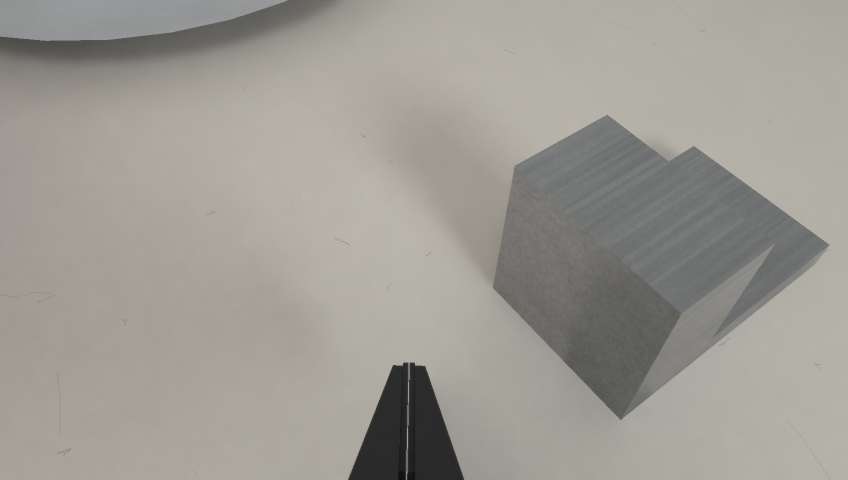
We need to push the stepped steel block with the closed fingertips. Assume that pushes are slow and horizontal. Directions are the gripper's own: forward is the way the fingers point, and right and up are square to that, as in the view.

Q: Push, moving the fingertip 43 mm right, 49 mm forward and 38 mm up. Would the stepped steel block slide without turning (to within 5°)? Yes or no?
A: No
